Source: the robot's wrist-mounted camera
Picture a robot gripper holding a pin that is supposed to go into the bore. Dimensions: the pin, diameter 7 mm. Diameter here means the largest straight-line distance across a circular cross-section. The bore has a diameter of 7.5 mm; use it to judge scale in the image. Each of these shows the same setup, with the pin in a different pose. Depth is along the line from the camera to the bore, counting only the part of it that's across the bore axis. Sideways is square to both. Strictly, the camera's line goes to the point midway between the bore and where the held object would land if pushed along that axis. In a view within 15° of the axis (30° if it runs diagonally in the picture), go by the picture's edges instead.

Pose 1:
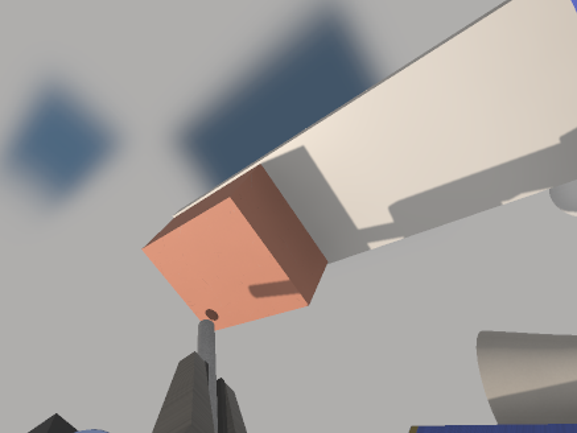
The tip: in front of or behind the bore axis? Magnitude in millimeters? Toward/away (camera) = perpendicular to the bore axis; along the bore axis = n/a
In front, 20 mm

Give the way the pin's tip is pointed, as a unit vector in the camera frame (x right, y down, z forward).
[0.00, -0.40, 0.92]

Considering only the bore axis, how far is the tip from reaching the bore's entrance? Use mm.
22 mm

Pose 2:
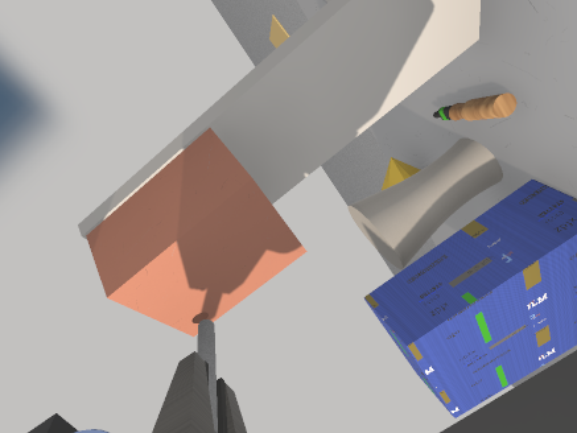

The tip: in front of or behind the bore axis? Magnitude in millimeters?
Behind, 3 mm

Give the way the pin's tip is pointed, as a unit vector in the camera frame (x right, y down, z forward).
[0.00, -0.40, 0.92]

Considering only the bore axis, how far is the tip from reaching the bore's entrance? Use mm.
3 mm

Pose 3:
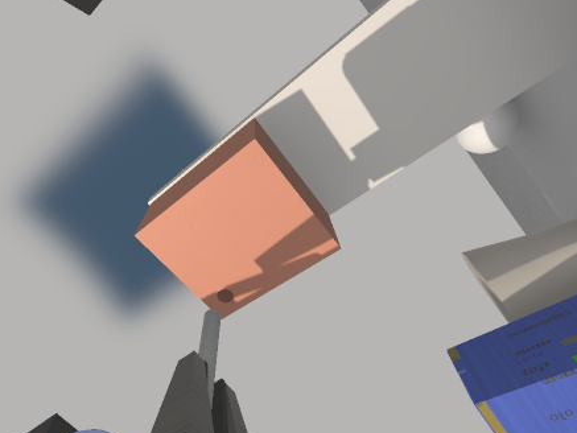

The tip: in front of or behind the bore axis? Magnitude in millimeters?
Behind, 2 mm

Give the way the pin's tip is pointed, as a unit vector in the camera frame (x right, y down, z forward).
[0.10, -0.54, 0.84]

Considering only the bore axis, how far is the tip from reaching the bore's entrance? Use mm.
12 mm

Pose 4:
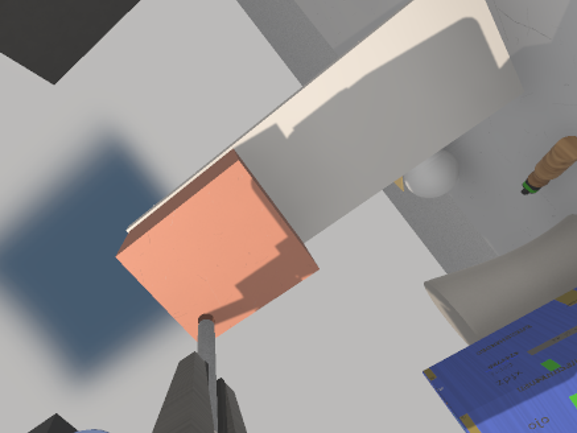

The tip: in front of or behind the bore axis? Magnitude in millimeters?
0 mm

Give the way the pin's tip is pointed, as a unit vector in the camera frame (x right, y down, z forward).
[0.00, -0.40, 0.92]

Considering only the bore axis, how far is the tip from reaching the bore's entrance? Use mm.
4 mm
